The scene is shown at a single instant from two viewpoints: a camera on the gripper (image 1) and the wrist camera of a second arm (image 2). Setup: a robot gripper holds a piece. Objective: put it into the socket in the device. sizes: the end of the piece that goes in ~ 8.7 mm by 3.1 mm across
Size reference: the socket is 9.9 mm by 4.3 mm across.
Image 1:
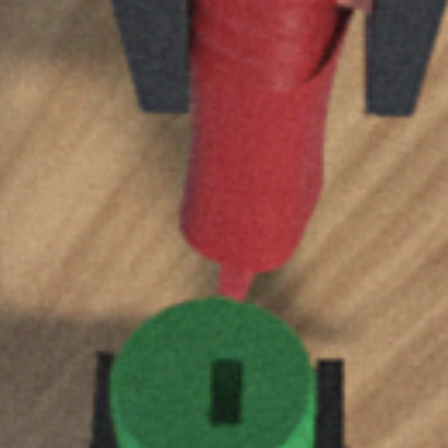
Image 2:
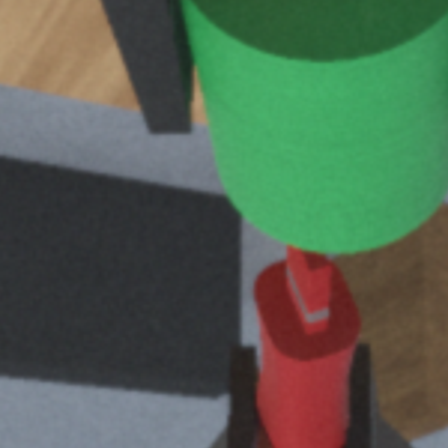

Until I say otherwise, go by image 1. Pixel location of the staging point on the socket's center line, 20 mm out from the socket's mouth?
(221, 316)
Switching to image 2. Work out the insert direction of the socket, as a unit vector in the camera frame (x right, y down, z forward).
[-0.03, -0.34, -0.94]
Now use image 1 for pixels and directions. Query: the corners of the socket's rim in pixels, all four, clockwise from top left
(211, 357), (243, 358), (241, 424), (208, 424)
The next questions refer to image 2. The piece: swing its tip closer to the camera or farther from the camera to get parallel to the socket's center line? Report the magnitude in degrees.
closer, 5°
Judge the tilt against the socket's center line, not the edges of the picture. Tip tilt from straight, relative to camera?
5° away from the camera.
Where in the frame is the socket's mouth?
(321, 153)
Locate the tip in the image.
(309, 242)
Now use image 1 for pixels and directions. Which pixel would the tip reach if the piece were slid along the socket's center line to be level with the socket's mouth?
(246, 373)
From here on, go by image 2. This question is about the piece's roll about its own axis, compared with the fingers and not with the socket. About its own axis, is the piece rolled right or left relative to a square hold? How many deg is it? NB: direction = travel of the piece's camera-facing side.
right, 21°
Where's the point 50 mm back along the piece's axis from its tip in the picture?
(303, 404)
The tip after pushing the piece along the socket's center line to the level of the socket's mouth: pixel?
(298, 134)
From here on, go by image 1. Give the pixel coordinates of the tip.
(243, 268)
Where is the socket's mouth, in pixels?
(225, 390)
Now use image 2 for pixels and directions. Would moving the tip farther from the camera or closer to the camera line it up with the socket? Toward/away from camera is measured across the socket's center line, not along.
closer
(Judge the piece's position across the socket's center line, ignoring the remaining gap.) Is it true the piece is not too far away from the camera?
No
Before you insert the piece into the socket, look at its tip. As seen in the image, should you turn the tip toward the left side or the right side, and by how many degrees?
The left side, 4 degrees
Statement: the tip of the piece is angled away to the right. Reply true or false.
true
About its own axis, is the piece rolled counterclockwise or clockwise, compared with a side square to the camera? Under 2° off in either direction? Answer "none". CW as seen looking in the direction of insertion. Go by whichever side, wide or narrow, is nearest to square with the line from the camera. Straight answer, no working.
clockwise
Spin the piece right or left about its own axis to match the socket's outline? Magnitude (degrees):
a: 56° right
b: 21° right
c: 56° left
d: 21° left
d
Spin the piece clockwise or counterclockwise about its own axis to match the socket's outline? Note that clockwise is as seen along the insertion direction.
counterclockwise
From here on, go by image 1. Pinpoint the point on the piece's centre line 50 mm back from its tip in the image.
(271, 20)
